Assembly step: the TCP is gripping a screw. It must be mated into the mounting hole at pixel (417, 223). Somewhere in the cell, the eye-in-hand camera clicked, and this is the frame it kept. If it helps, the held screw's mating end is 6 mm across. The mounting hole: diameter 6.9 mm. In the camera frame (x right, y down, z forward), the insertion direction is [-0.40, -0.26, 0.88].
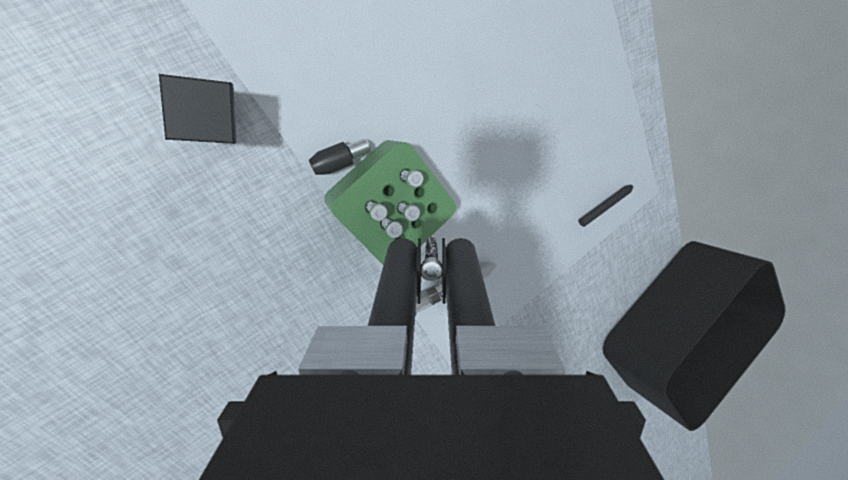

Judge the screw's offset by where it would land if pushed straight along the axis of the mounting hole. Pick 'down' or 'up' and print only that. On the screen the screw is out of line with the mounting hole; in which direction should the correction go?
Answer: down

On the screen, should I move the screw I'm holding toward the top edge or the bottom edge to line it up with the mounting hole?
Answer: bottom

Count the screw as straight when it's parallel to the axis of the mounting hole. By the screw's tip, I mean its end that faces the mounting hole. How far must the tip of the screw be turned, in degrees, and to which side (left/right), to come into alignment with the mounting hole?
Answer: 23 degrees, left

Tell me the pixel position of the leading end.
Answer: [431, 241]

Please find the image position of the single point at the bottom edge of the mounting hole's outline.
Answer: [417, 228]

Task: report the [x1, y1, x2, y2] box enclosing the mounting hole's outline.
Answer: [412, 218, 422, 228]

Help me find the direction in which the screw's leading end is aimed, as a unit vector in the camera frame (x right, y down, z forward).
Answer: [0.00, -0.24, 0.97]

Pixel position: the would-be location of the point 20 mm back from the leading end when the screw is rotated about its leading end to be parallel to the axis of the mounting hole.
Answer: [448, 253]

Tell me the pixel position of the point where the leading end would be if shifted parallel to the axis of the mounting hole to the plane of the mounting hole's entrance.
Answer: [405, 223]

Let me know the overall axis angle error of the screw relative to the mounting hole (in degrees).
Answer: 23
